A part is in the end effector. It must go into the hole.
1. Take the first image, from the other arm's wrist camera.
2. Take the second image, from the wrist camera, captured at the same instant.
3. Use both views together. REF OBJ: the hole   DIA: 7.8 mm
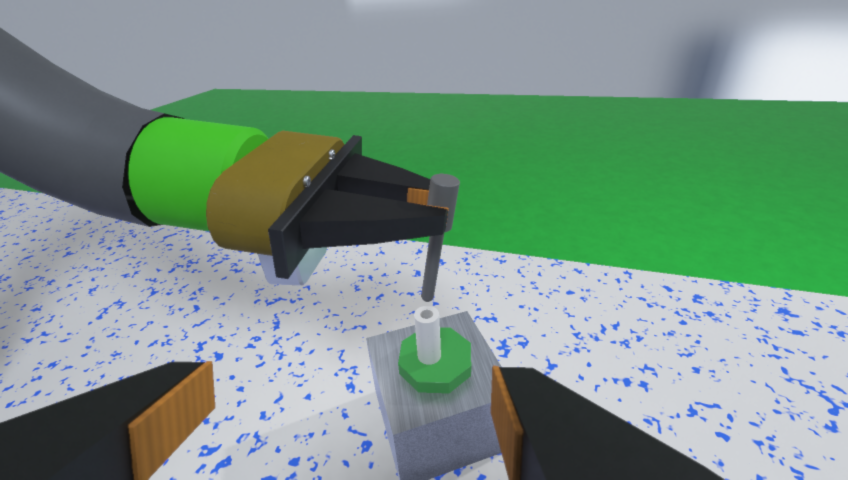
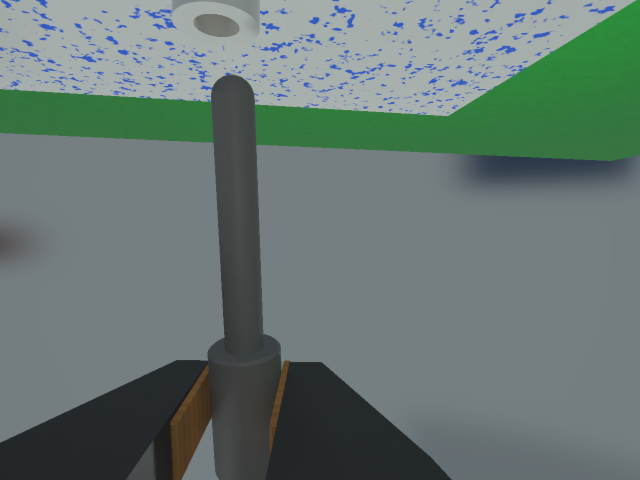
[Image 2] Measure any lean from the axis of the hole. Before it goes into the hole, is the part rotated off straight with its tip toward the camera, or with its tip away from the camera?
It's rotated with its tip toward the camera.

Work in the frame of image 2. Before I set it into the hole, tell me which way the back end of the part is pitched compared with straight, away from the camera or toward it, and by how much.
Away from the camera by 9°

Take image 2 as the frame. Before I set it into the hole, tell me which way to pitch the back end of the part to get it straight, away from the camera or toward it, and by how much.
Toward the camera by 9°

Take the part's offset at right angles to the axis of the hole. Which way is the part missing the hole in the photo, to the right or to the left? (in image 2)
It's missing it to the right.

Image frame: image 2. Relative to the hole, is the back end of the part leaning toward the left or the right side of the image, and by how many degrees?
Toward the right side, 3 degrees
